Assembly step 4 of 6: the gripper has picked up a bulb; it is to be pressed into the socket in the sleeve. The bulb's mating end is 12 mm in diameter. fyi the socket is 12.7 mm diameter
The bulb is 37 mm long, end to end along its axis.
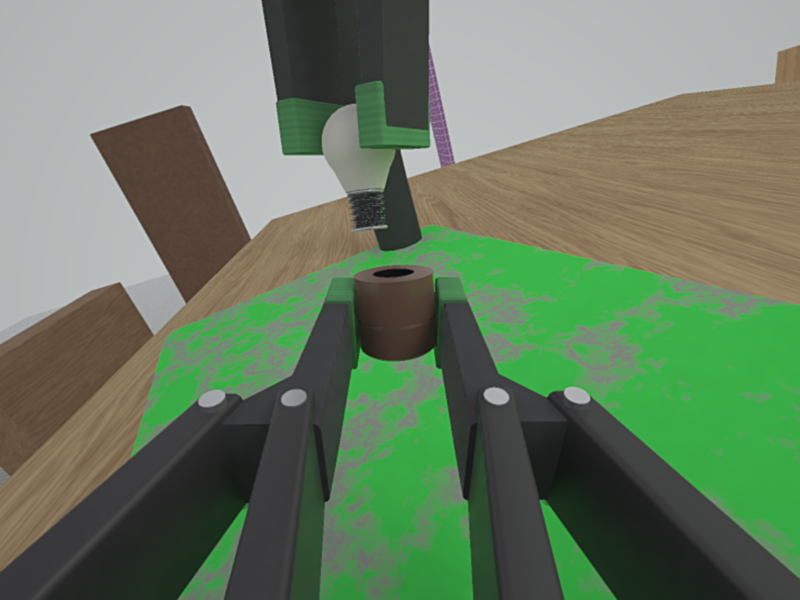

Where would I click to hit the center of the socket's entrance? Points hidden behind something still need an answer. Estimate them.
(393, 272)
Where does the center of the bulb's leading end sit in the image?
(369, 229)
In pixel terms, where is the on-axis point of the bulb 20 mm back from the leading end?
(361, 164)
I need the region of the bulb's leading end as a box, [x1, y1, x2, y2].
[351, 227, 387, 231]
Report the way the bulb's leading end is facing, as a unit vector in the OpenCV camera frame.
[0.11, 0.98, 0.17]
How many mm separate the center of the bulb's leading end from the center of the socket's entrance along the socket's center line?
12.3 mm
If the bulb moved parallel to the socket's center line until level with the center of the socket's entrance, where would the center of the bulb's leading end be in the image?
(372, 268)
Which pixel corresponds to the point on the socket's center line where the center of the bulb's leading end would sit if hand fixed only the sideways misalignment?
(390, 231)
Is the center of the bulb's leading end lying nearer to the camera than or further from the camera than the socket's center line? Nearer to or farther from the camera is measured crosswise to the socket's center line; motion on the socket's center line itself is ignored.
further
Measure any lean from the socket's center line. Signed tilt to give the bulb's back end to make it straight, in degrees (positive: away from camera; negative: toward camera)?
-6°
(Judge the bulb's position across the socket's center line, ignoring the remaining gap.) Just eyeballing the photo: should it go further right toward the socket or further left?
It should go further right.
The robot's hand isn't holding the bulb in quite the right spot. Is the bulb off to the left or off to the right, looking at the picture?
It's off to the left.
